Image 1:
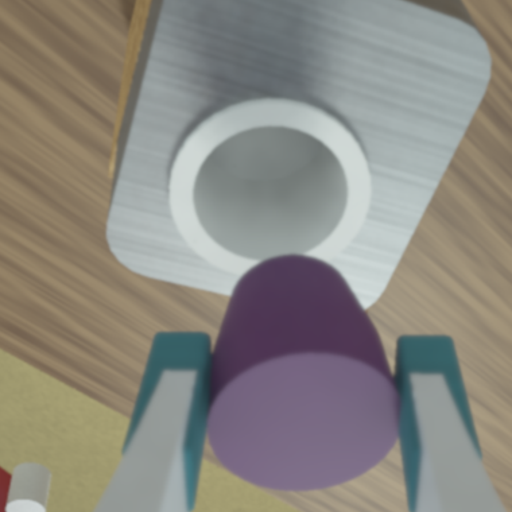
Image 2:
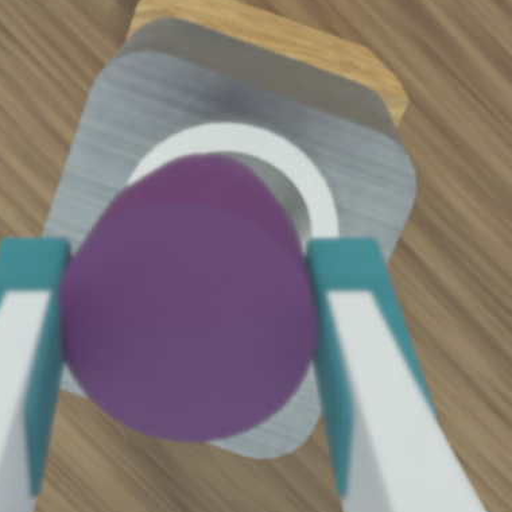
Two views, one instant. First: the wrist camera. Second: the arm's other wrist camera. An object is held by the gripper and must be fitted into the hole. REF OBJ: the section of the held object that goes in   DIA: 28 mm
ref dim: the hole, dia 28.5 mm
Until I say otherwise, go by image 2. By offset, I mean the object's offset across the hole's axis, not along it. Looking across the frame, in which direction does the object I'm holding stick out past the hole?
To the left.
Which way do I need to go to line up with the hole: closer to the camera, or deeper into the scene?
Deeper into the scene.
